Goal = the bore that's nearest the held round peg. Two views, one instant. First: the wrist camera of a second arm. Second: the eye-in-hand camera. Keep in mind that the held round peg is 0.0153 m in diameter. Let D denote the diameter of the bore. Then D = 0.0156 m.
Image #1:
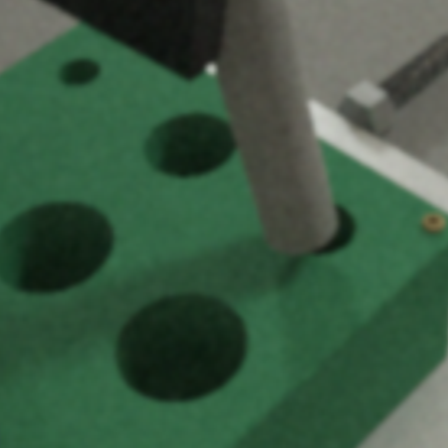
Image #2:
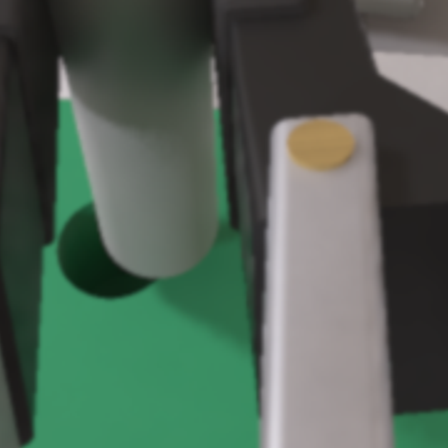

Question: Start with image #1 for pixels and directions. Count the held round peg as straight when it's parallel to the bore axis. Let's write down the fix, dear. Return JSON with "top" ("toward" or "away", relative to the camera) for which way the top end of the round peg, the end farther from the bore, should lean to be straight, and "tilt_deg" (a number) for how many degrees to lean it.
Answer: {"top": "toward", "tilt_deg": 4}
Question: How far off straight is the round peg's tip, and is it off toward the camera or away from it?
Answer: 4°, toward the camera
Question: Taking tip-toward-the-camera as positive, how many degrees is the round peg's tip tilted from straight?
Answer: 4 degrees
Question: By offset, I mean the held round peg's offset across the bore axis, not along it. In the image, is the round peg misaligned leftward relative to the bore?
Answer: Yes
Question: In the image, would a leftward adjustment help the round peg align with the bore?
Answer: No
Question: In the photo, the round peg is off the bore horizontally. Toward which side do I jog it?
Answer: The right side
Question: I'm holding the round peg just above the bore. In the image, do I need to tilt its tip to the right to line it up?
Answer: No
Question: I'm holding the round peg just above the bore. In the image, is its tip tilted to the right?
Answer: Yes
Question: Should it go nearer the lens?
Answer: No
